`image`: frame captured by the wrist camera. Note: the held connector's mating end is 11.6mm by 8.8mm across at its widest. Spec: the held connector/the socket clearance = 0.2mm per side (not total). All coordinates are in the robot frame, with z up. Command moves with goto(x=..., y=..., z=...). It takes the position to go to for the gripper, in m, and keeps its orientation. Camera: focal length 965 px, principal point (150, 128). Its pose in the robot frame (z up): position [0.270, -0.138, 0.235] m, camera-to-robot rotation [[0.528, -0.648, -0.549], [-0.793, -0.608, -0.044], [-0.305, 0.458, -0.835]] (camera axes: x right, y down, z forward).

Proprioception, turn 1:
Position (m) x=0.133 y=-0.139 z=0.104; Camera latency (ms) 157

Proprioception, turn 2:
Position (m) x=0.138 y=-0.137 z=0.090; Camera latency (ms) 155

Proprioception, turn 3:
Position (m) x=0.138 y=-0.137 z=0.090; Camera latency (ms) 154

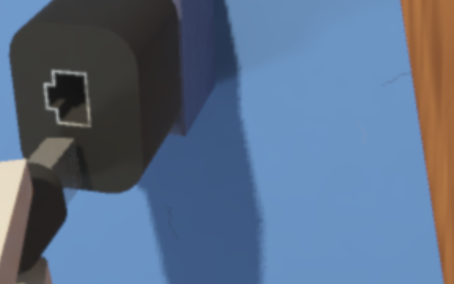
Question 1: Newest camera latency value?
154 ms

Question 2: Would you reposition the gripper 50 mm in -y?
goto(x=0.138, y=-0.187, z=0.090)

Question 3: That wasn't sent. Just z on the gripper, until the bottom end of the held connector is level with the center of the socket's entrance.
goto(x=0.138, y=-0.137, z=0.088)
